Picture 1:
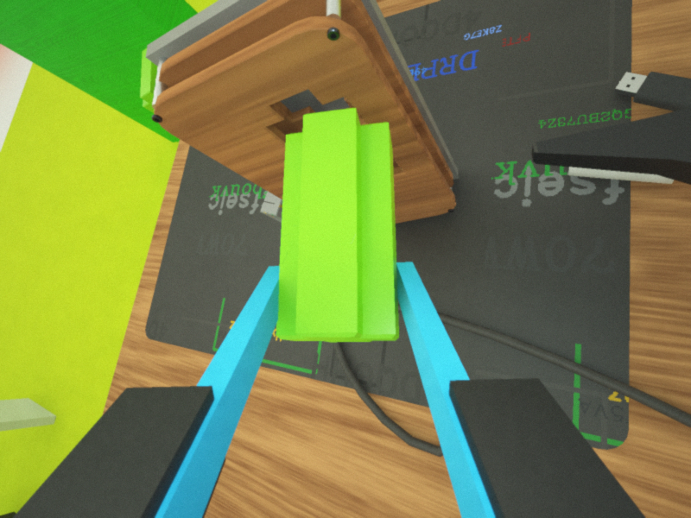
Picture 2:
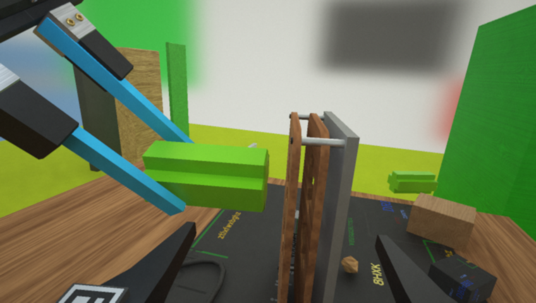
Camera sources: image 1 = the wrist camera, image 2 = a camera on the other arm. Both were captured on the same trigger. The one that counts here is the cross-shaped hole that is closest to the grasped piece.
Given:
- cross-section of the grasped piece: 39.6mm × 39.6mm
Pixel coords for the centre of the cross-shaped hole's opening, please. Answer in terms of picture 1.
[315, 126]

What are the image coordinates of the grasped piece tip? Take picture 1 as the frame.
[341, 140]

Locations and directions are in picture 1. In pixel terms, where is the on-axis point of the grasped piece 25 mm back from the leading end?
[340, 197]

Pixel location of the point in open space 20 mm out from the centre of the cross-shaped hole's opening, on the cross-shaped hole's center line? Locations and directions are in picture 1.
[314, 167]

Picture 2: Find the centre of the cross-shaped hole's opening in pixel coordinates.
[287, 179]

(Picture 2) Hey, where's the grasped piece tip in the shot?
[266, 180]

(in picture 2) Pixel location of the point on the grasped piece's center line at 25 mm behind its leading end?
[229, 177]

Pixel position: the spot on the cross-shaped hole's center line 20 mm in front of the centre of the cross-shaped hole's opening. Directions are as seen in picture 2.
[260, 177]

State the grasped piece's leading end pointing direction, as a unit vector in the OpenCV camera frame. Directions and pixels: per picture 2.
[0.99, 0.08, -0.07]

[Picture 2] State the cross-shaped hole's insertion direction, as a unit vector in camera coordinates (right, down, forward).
[1.00, 0.07, -0.05]

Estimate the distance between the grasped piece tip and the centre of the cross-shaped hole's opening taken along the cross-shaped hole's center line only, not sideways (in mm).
14.6 mm

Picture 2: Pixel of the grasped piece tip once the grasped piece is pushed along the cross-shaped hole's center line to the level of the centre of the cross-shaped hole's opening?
[288, 182]

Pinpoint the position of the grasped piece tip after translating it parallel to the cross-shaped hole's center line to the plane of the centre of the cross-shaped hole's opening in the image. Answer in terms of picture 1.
[340, 109]

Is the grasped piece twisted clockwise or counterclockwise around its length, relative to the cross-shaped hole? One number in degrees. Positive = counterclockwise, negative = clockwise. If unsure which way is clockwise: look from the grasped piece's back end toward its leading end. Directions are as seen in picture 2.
-17

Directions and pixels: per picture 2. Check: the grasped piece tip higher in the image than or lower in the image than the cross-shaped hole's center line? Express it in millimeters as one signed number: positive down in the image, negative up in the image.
1.8

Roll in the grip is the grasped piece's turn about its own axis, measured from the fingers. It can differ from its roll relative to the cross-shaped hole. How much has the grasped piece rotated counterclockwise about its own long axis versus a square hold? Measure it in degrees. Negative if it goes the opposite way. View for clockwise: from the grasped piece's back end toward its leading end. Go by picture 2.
10

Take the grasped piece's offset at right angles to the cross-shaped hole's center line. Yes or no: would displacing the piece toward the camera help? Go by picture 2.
No

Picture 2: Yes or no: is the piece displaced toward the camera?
Yes
